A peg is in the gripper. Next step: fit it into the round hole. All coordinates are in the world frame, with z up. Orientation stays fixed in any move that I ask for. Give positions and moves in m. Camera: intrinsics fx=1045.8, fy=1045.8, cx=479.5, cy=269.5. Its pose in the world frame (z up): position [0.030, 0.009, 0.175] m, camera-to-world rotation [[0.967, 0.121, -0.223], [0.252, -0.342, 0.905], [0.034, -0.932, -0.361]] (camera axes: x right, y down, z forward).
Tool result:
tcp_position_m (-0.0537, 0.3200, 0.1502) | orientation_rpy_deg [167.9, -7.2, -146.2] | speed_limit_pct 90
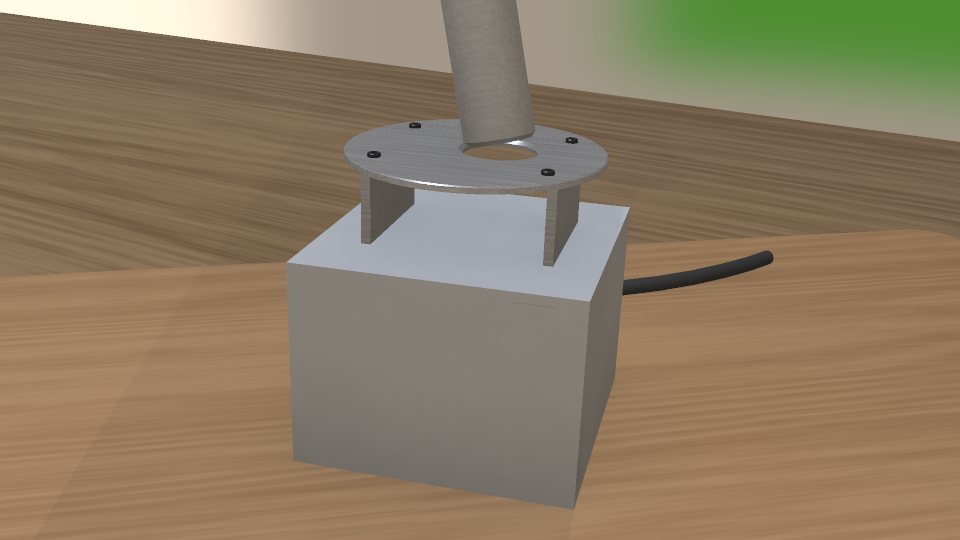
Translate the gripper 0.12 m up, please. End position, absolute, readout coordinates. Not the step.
(-0.0537, 0.3200, 0.2702)

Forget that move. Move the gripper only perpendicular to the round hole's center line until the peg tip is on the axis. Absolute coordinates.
(-0.0535, 0.3202, 0.1502)
